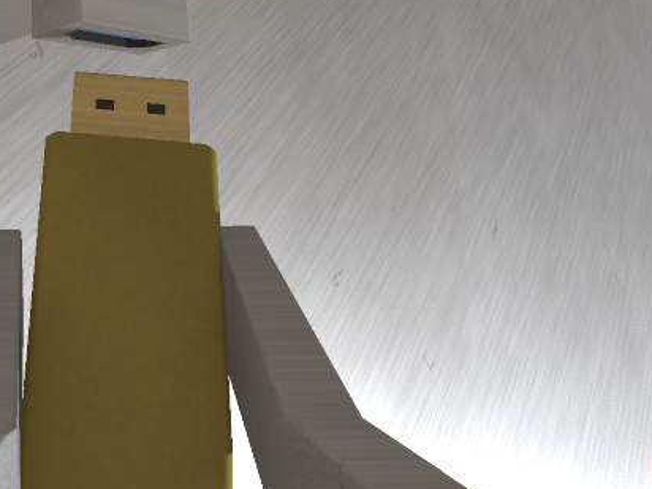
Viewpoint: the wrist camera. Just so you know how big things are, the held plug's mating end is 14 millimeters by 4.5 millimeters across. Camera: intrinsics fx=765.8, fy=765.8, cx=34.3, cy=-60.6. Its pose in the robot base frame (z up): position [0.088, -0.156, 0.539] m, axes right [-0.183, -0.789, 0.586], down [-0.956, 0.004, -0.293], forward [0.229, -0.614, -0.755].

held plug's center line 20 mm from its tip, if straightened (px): (139, 254)
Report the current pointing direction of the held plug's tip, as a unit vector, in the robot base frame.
[0.88, -0.45, -0.17]
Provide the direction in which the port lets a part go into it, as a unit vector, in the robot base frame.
[0.98, -0.21, 0.00]
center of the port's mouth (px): (112, 39)
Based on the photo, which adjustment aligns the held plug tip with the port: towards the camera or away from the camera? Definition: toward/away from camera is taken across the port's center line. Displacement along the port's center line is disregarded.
away
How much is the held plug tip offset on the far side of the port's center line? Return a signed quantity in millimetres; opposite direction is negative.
-1.7
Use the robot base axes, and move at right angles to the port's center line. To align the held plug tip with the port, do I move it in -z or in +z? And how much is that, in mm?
2.5 mm -z
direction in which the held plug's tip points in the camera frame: [0.09, -0.79, 0.61]
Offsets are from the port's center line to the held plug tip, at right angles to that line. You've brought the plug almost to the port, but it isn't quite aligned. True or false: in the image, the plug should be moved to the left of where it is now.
True
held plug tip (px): (129, 83)
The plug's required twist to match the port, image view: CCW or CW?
CW
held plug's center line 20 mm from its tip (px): (126, 247)
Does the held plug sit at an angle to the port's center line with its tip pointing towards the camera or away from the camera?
away
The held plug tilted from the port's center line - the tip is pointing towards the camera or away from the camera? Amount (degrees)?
18° away
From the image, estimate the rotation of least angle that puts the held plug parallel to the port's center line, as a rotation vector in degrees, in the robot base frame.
[-2, -10, 15]
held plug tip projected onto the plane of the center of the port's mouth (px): (126, 36)
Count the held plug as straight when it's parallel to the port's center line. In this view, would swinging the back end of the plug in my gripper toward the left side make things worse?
Yes
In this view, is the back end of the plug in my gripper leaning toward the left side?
Yes
